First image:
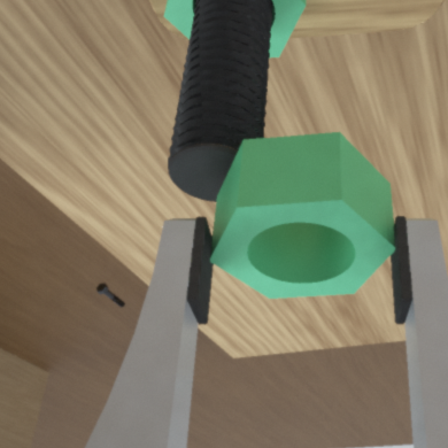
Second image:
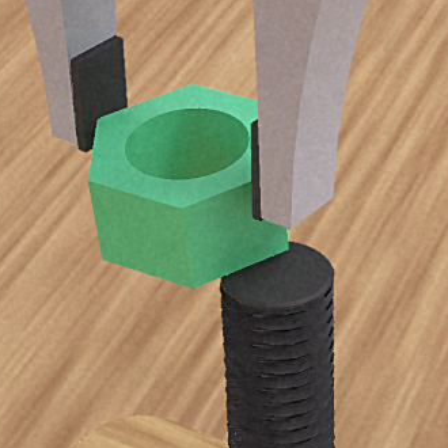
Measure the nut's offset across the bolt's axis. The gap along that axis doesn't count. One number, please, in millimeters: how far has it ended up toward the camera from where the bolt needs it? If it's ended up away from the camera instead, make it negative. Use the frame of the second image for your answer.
-10.6 mm
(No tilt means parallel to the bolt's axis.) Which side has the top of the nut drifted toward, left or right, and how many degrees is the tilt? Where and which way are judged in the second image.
Left, 3.0°
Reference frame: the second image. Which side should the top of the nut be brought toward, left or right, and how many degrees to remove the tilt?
Right, 3.0°
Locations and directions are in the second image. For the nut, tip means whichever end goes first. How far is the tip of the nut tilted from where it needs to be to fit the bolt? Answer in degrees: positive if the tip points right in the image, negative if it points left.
+3.0°
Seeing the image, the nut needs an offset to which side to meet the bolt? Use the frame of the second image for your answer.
The right
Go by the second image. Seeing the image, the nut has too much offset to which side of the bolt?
The left
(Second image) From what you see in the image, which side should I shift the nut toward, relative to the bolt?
The right
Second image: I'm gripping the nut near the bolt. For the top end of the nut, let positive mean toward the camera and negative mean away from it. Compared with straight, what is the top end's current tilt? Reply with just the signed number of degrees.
3.0
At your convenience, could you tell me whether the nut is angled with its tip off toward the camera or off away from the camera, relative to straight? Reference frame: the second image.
Away
